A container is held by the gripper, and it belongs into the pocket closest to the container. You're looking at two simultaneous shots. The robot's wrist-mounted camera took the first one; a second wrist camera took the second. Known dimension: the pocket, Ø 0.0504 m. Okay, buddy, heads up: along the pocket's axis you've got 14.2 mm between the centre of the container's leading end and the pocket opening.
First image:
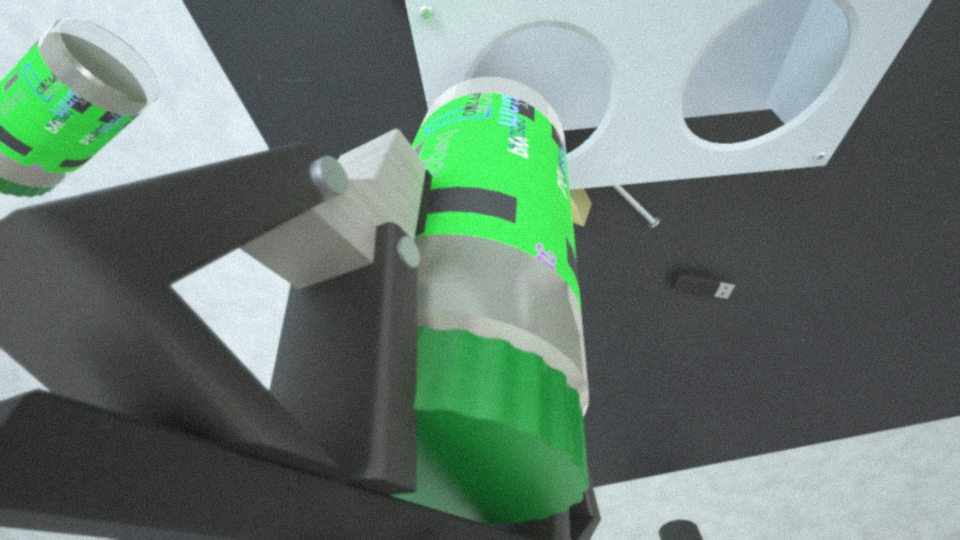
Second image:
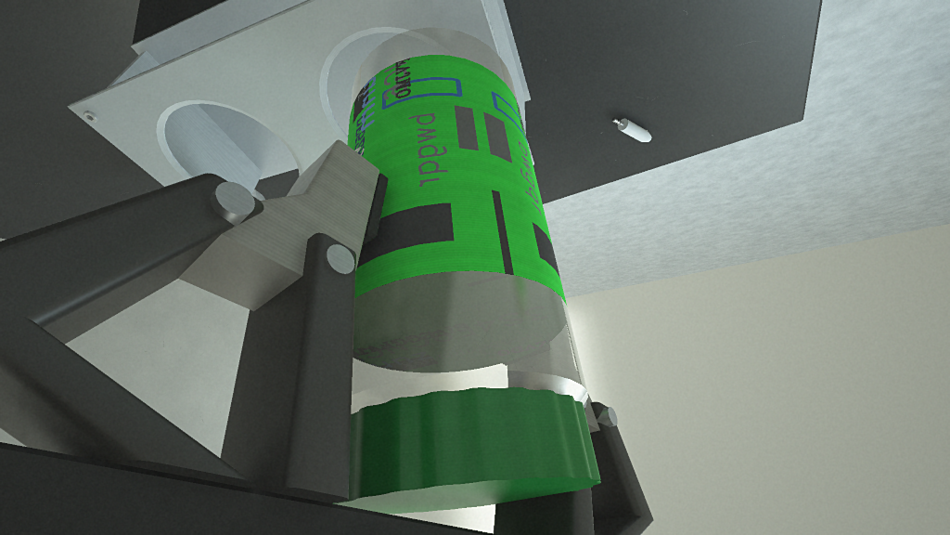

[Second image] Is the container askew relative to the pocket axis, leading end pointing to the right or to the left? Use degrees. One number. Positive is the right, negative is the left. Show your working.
Leading end at (434, 104)
50 mm back along its center line: (444, 235)
If it were straight, that would be at (413, 226)
The difference has a component of 33.3 px to the right
At about 4.2 px/mm, that's 33.3 / 4.2 = 7.9 mm
Its rear end leans asin(7.9 / 50) = 9° that way, so its leading end points to the left
Answer: -9
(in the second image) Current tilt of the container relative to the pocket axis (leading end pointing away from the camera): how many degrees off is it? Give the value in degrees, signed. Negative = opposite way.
-2
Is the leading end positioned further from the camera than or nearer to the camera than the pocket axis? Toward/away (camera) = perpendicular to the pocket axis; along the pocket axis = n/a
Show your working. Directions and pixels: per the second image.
The second image: leading end at (434, 104), pocket at (399, 108)
The first image: leading end at (491, 148), pocket at (538, 106)
Let g be the gap along the axis, d the offset away from the second image's camera, and s the offset to the right in the second image
s ≈ 10.5 mm
In the second image it looks -4.5 mm out along the axis: 0.57 g + 0.82 d - 0.05 s = -4.5
In the first image it looks 9.0 mm out along the axis: 0.5 g - 0.58 d - 0.64 s = 9.0
Solving: g = 14.3 mm, d = -14.8 mm
Answer: Nearer
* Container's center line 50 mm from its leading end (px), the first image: (476, 244)
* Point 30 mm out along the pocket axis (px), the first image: (549, 157)
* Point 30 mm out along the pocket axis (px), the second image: (385, 166)
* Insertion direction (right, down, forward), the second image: [0.05, -0.80, 0.60]
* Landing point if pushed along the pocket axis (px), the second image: (438, 79)
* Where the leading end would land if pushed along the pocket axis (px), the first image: (490, 126)
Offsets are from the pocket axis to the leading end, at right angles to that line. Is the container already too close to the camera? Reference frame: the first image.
No
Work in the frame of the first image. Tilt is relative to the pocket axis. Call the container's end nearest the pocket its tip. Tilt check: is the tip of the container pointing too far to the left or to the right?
right
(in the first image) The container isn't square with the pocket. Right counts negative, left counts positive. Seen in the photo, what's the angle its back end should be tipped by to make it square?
-6°
